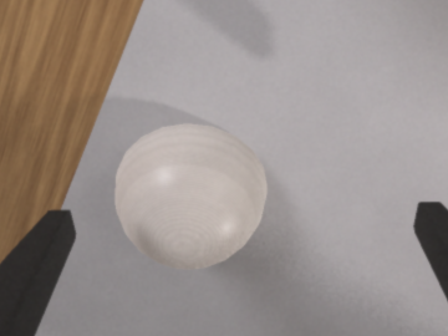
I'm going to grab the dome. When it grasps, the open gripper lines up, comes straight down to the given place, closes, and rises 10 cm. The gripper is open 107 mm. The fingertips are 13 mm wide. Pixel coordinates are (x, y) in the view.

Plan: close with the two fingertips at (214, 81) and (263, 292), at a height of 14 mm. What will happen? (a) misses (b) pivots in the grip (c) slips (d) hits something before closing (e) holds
c
